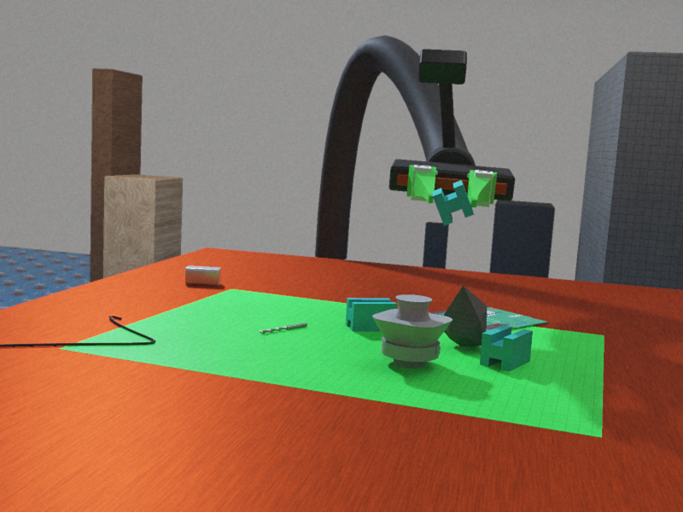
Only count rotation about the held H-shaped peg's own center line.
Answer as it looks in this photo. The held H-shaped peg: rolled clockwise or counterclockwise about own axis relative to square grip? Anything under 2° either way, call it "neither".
counterclockwise
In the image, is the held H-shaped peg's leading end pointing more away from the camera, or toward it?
toward
